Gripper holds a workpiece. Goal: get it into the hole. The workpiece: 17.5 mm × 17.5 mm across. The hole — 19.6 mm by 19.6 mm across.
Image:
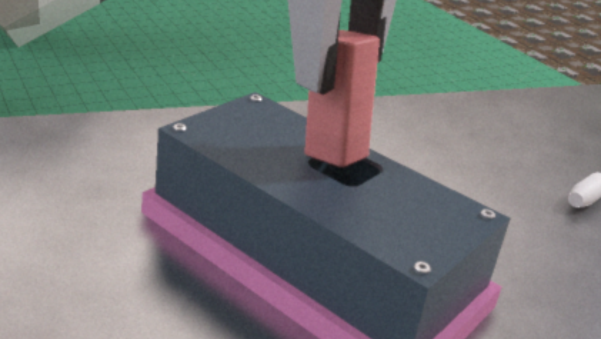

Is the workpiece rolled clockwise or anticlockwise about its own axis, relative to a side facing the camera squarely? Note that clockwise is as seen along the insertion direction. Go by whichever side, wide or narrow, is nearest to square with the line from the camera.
clockwise
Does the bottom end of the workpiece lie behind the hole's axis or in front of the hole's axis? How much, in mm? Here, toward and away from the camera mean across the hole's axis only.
2.5 mm behind
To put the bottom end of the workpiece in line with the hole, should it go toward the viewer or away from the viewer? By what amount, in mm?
2.5 mm toward
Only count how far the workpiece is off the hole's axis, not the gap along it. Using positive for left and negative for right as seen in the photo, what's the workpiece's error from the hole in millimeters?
+3.7 mm
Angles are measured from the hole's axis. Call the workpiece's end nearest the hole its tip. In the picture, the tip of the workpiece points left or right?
right
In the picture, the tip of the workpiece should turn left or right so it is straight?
left
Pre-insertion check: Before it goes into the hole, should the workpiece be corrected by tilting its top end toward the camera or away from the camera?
Its top end should be tilted 8.9° toward the camera.
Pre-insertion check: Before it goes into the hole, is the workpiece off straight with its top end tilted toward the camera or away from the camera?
Its top end is tilted 8.9° away from the camera.
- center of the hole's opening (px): [345, 165]
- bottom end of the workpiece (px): [336, 155]
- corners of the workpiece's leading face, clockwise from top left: [304, 154], [331, 144], [368, 156], [341, 167]
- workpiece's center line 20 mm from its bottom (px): [340, 100]
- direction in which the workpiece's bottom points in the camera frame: [-0.04, 0.95, 0.30]
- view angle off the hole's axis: 60.1°
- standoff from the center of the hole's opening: 2.0 mm
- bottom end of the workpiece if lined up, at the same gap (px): [346, 160]
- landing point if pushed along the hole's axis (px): [335, 160]
